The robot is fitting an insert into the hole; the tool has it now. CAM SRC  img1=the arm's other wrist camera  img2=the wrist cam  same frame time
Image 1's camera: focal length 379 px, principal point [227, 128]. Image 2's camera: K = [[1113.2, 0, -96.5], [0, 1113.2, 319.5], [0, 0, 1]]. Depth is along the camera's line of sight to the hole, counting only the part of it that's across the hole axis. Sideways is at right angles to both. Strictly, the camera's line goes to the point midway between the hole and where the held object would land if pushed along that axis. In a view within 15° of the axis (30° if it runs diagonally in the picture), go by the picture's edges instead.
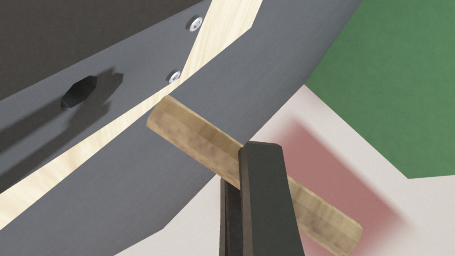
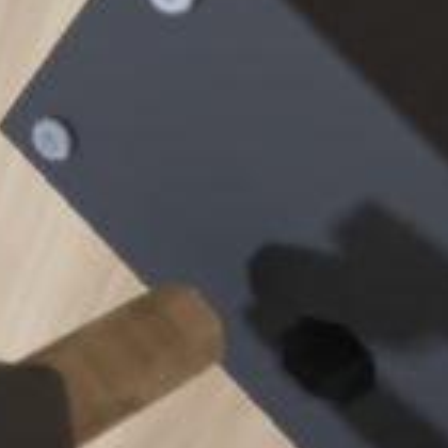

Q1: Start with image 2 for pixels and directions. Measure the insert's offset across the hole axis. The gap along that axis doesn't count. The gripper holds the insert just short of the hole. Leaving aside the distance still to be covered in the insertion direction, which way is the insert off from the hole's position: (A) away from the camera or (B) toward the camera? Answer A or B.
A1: B

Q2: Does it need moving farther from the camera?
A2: Yes.

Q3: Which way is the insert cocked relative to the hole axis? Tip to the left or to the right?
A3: right

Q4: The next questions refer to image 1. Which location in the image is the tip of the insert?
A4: [157, 110]

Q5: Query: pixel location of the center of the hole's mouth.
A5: [81, 93]

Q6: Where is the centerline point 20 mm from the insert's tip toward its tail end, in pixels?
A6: [235, 162]

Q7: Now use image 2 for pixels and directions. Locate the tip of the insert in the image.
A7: [184, 327]

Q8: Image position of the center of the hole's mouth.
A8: [323, 364]

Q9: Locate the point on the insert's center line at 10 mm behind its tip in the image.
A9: [100, 375]

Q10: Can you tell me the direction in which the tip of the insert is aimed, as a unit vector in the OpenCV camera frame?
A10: [0.78, -0.37, 0.50]

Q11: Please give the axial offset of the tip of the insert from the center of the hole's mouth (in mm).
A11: 11.2

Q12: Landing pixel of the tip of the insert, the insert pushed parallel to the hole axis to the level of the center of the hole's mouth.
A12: [250, 264]

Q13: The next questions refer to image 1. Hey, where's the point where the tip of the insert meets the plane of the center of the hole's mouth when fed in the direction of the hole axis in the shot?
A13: [122, 75]

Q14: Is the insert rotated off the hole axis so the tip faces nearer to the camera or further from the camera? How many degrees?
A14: 3° nearer

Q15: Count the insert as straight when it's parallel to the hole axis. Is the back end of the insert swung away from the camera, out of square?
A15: Yes
